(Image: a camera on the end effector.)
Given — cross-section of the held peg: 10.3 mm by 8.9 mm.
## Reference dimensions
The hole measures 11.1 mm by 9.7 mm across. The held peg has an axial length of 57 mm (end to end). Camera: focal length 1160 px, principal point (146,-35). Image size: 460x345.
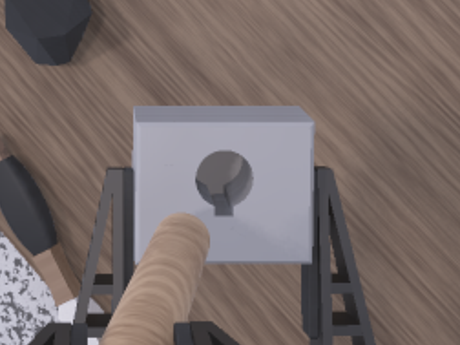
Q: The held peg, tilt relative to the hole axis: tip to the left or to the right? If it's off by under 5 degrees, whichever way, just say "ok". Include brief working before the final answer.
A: Tip at (182,240)
30 mm back along its center line: (156,305)
If it were straight, that would be at (199,307)
The difference has a component of 40.2 px to the left
At about 7.59 px/mm, that's 40.2 / 7.59 = 5.3 mm
Its tail end leans asin(5.3 / 30) = 10° that way, so its tip points to the right
=> right
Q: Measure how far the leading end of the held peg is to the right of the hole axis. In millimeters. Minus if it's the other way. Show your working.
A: Tip at (182,240), hole at (224,178)
Gap along the axis ≈ 11.3 mm
Pushed straight in, it lands at (177,220)
Its miss has a component of 58.4 px to the left
Scale that way ≈ 5.98 px/mm
Offset = 58.4 / 5.98 = 9.8 mm
=> -9.8
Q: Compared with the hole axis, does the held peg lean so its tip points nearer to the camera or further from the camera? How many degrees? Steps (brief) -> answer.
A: Tip at (182,240)
30 mm back along its center line: (156,305)
If it were straight, that would be at (199,307)
The difference has a component of 14.8 px nearer to the camera
At about 7.42 px/mm, that's 14.8 / 7.42 = 2.0 mm
Its tail end leans asin(2.0 / 30) = 4° that way, so its tip points further from the camera
=> 4 degrees further
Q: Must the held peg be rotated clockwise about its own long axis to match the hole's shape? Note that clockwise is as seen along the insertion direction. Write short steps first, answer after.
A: Across its tip, its midline runs from (155,232) to (209,248)
Matched to the hole, that would run from (154,239) to (210,241)
So it's rolled about 15° clockwise
=> no
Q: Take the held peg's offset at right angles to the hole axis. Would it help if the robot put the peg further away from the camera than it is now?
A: No
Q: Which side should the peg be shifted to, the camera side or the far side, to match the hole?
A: The camera side, 4.0 mm.
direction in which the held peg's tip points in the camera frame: [0.15, -0.05, 0.99]
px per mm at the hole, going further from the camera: 5.9
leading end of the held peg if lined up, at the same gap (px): (232,196)
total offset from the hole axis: 10.5 mm
